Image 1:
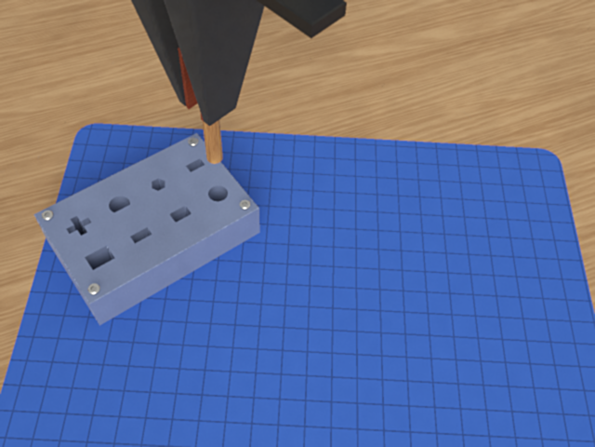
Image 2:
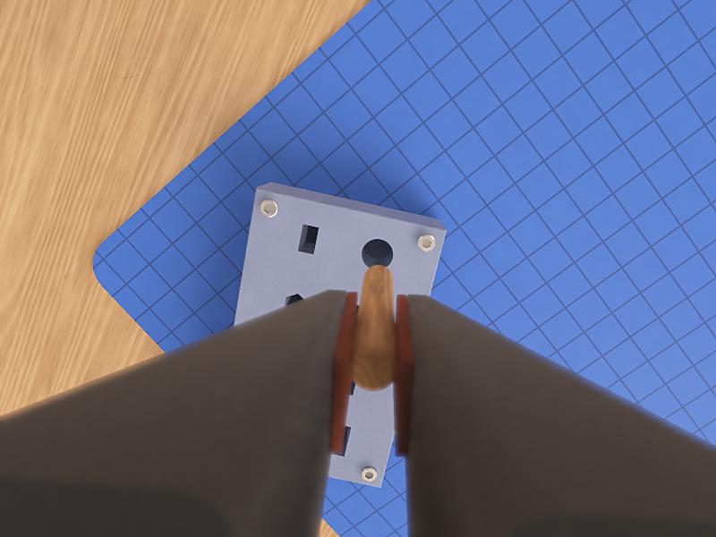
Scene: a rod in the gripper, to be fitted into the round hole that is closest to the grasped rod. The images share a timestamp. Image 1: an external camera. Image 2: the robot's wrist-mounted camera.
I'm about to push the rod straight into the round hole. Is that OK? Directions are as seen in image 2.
Yes. It's lined up and straight, so guide it straight in.
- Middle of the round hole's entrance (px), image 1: [218, 193]
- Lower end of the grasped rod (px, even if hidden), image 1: [214, 158]
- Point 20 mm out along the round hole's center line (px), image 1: [215, 170]
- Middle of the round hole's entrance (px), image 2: [377, 254]
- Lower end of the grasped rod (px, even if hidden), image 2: [378, 278]
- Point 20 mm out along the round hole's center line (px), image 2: [376, 268]
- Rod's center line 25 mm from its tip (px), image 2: [376, 305]
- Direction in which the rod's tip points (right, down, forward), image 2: [0.03, -0.24, 0.97]
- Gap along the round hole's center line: 30.8 mm
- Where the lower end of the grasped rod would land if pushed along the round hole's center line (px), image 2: [379, 255]
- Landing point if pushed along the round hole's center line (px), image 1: [218, 194]
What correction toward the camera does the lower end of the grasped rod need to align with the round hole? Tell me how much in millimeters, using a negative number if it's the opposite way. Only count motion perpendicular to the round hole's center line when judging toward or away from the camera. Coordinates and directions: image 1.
-0.8
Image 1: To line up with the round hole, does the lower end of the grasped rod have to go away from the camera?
Yes
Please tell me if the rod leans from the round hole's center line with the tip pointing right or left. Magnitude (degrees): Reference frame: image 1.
0°
